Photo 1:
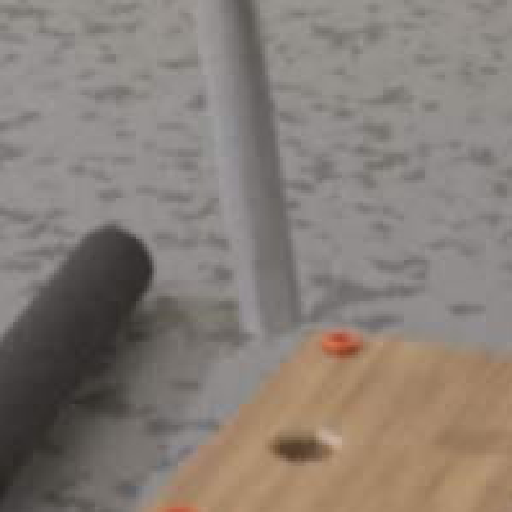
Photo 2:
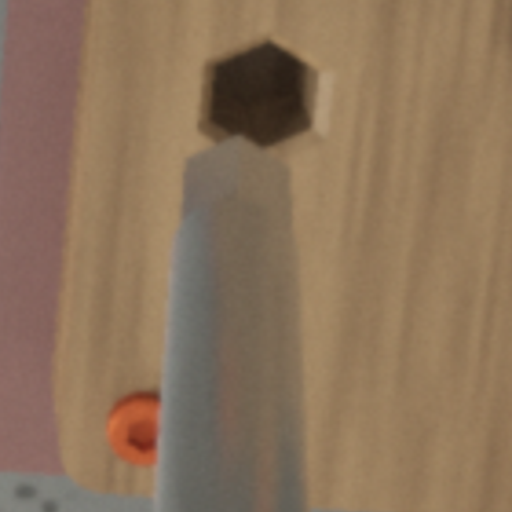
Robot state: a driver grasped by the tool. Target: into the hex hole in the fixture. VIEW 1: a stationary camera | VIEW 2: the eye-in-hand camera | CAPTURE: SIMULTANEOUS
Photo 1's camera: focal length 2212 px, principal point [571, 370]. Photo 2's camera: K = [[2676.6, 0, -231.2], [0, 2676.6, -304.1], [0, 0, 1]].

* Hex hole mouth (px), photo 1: [305, 445]
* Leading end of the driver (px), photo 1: [273, 328]
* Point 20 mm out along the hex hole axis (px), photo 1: [303, 294]
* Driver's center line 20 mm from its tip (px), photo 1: [250, 170]
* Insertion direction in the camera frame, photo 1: [-0.04, 0.91, 0.42]
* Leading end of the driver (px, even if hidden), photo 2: [235, 188]
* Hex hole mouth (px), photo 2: [265, 101]
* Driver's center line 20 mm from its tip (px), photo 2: [233, 336]
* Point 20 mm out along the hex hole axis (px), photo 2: [311, 230]
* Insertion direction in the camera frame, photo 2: [0.04, -0.24, 0.97]
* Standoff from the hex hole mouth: 0.0149 m
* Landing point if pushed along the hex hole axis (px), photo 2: [207, 95]
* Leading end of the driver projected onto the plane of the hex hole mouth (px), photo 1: [276, 439]
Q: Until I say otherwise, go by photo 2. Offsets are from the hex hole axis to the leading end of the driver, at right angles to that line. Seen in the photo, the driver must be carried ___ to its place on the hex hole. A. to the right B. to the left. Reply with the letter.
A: A
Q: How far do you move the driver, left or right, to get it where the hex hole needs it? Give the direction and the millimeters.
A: 3.5 mm right
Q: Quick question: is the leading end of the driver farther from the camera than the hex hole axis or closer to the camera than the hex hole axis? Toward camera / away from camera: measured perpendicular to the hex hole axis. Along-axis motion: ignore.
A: Closer
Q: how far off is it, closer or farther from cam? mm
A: closer, 1.6 mm
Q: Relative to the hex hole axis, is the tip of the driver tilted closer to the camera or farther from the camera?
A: Farther
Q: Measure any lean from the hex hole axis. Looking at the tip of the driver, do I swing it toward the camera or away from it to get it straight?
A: Toward
